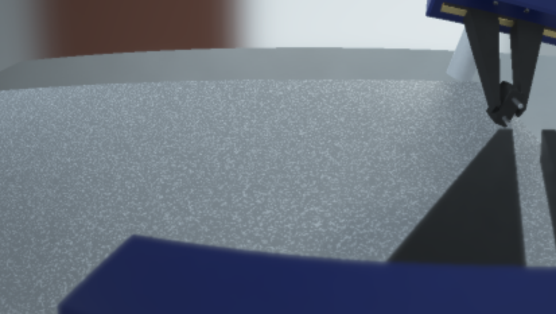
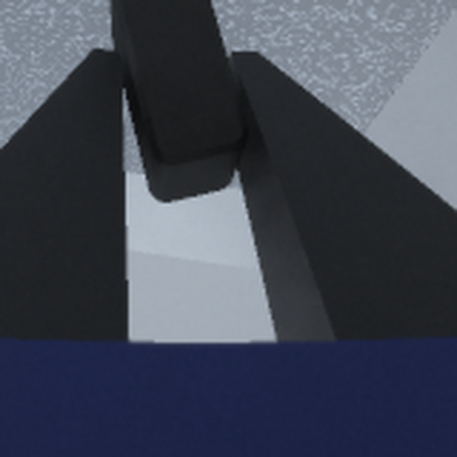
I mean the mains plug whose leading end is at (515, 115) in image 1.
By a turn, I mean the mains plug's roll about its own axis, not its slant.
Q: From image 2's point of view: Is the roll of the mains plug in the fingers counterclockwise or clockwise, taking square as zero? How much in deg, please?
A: counterclockwise, 14°
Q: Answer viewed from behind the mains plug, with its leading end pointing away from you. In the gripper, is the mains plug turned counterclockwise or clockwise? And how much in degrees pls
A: counterclockwise, 14°
